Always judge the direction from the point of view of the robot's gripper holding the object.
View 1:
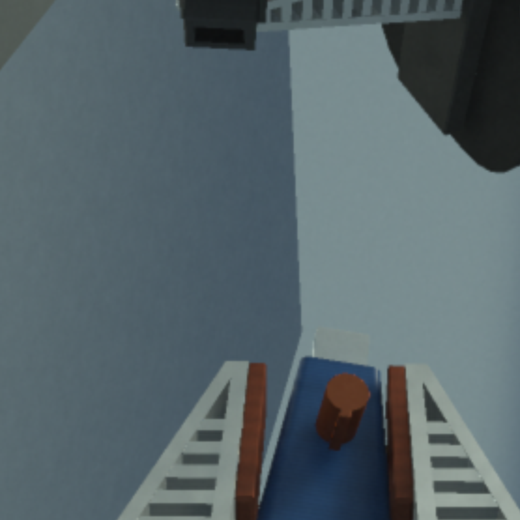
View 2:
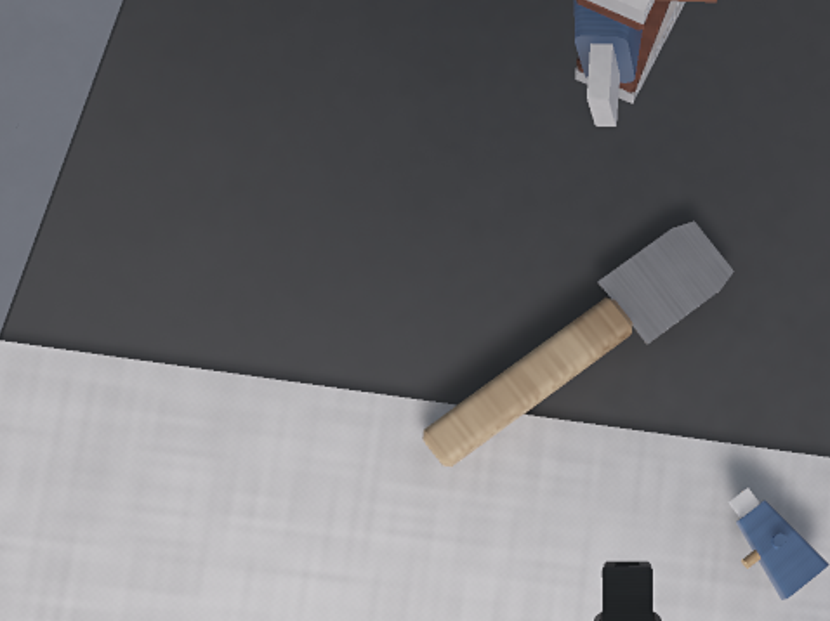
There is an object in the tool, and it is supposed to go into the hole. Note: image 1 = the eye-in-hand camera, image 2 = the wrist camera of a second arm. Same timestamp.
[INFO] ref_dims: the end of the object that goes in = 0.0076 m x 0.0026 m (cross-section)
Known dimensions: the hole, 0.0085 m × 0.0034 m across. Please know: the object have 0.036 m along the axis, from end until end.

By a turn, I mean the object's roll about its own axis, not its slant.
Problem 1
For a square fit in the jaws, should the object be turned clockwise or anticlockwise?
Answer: Anticlockwise
